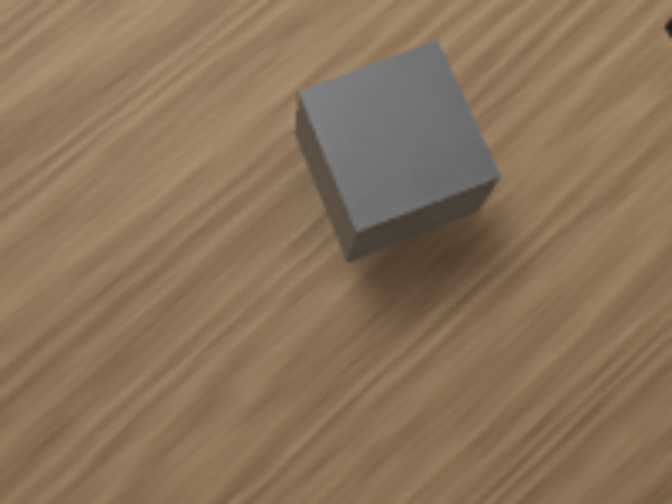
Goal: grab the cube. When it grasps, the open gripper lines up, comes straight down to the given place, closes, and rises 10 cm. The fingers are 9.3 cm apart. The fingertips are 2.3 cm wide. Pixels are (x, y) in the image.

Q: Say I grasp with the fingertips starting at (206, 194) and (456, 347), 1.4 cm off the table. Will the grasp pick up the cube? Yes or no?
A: No
